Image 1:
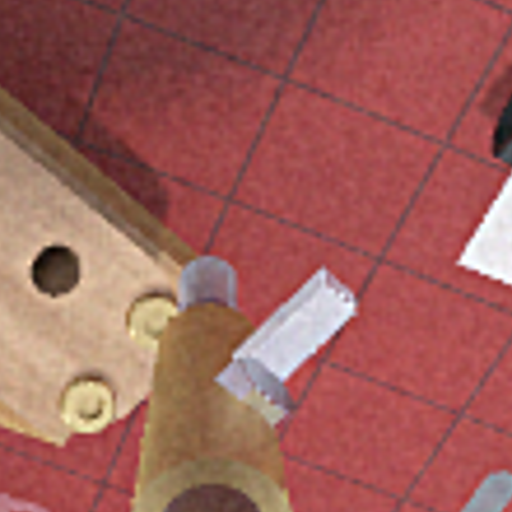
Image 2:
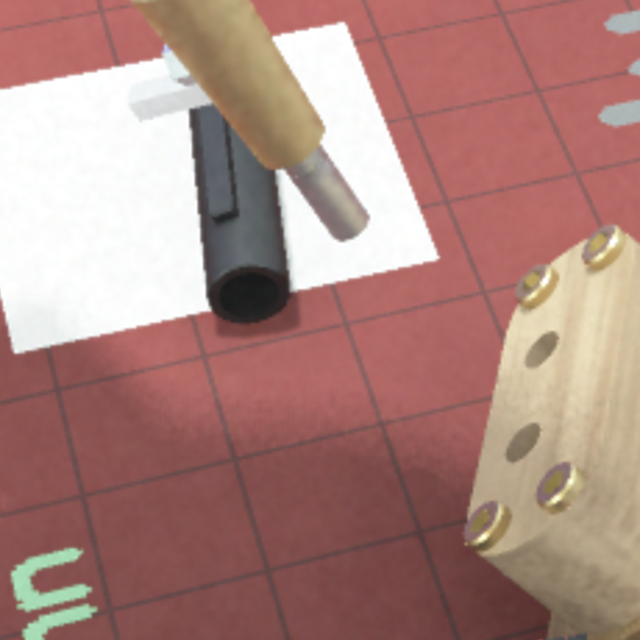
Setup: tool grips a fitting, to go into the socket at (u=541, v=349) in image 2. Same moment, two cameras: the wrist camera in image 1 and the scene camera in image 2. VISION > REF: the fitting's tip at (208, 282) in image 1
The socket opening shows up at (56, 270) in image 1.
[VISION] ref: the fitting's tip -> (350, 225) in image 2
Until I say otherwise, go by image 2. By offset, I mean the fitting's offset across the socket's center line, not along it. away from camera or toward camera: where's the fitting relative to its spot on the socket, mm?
away from camera, 9.6 mm
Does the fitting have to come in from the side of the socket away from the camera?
Yes
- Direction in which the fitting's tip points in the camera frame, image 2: [0.35, 0.68, 0.64]
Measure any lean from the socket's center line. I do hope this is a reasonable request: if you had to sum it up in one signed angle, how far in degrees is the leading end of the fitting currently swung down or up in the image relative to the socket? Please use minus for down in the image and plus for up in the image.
-11.6°
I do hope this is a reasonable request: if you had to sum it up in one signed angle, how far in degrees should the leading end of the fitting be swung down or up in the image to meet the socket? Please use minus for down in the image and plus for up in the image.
+11.6°
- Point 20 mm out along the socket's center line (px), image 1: (95, 304)
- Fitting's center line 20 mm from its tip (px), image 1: (209, 366)
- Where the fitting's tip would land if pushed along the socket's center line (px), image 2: (499, 350)
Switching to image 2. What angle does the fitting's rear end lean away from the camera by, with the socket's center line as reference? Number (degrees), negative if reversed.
-16.3
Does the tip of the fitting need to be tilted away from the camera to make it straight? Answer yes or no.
no
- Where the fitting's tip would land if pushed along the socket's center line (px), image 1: (137, 236)
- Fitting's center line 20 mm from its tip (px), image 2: (280, 124)
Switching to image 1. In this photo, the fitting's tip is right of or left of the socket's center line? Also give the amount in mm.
9.9 mm right
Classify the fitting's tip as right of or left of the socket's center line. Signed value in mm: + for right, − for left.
+9.9
